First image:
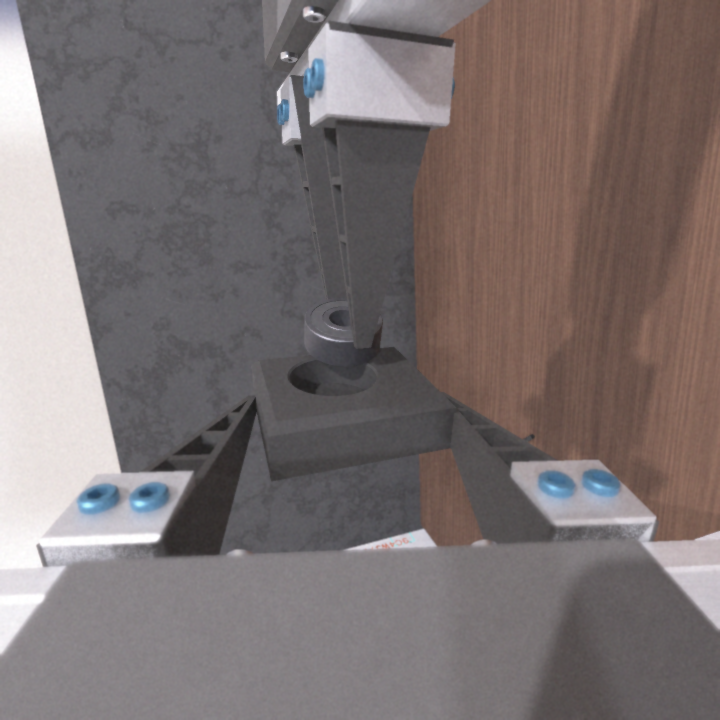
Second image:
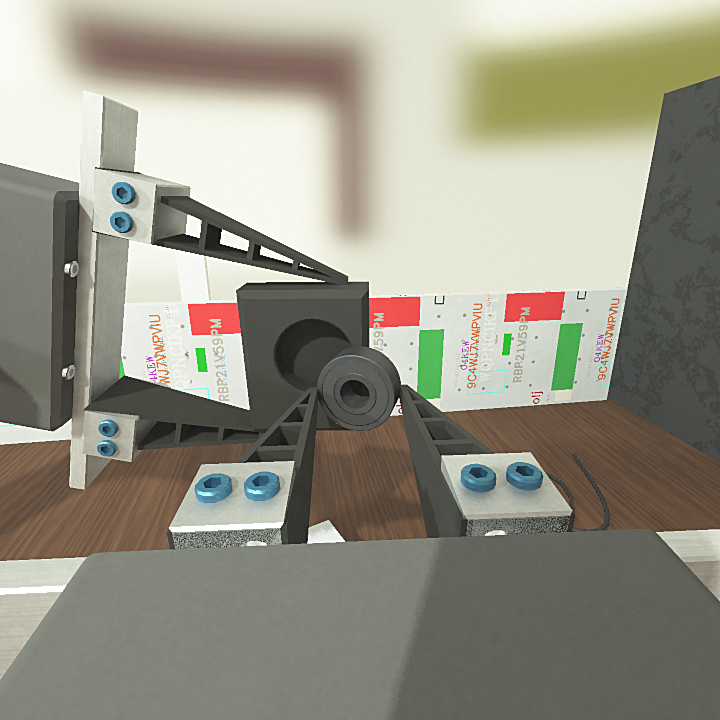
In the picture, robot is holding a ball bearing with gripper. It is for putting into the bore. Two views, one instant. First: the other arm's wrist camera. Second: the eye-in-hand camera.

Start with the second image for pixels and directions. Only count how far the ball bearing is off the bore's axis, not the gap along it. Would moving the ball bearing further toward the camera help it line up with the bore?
Yes
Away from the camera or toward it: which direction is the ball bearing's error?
Away from the camera.
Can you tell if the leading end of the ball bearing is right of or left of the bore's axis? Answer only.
Right
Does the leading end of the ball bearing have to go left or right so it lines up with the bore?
Left
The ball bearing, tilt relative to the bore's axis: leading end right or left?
Right
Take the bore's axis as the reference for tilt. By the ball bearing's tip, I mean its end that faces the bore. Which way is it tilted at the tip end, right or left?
right
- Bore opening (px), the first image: (333, 374)
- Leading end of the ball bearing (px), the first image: (342, 342)
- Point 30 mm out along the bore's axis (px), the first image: (333, 276)
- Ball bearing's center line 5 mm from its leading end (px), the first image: (343, 330)
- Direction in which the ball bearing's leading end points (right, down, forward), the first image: [-0.08, 0.78, 0.62]
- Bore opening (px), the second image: (314, 358)
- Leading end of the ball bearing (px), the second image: (363, 383)
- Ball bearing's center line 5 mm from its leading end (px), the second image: (359, 388)
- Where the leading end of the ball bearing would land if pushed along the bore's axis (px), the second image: (363, 379)
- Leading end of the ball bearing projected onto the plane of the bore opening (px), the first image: (342, 351)
